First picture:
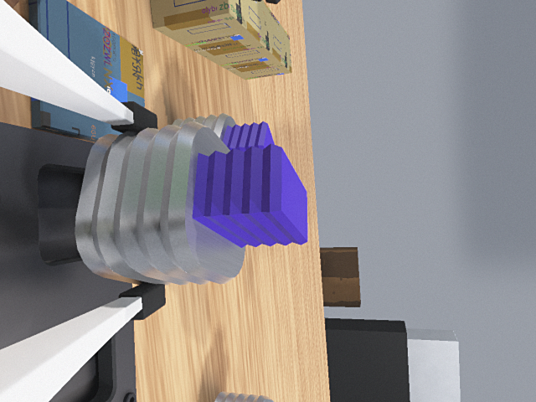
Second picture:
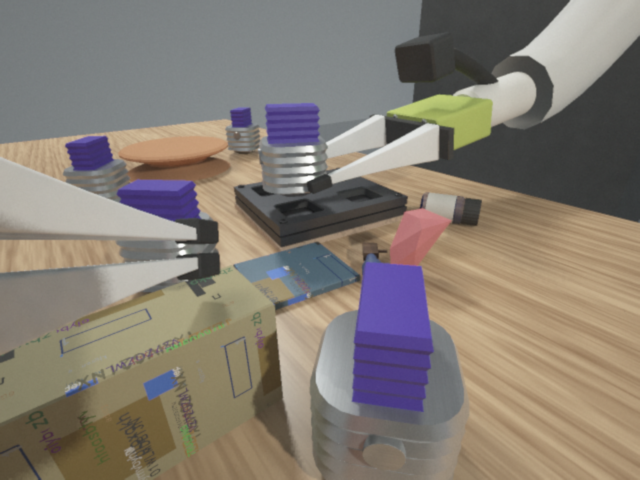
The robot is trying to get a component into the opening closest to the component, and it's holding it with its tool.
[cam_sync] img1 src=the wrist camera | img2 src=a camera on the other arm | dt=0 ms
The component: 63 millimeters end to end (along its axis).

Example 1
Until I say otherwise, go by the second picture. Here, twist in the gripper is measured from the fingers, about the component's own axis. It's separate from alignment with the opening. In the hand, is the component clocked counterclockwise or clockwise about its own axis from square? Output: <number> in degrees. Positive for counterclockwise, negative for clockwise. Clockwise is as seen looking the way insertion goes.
-19.2
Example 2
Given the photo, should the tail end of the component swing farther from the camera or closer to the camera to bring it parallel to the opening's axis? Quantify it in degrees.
1.4 degrees farther
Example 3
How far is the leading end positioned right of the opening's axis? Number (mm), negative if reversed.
-2
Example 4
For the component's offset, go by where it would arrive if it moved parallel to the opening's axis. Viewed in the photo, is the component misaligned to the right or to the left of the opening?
Left
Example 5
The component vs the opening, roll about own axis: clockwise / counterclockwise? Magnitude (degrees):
18.5 degrees clockwise
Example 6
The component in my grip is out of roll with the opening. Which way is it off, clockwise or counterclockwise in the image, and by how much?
Clockwise, by 18.5°.
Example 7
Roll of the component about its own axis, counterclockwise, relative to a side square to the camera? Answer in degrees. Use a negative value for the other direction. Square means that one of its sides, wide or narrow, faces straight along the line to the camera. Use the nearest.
6.7
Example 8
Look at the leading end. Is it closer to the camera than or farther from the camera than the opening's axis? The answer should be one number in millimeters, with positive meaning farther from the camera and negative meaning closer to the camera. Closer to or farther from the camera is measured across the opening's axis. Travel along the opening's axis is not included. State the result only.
0
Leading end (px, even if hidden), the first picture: [111, 214]
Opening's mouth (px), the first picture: [78, 213]
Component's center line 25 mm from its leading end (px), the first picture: [178, 209]
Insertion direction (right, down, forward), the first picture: [-0.96, 0.05, 0.28]
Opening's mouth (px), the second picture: [298, 207]
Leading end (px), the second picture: [294, 193]
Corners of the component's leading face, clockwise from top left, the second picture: [285, 191], [302, 190], [304, 196], [286, 197]
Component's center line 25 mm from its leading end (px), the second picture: [293, 160]
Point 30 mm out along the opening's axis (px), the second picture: [296, 169]
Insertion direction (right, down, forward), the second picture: [0.02, 0.89, 0.45]
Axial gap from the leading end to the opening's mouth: 11 mm
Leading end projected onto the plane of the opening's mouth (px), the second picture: [295, 207]
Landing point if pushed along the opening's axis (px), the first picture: [83, 216]
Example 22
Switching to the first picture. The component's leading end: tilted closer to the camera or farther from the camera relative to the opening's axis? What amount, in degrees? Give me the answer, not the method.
0.2 degrees farther
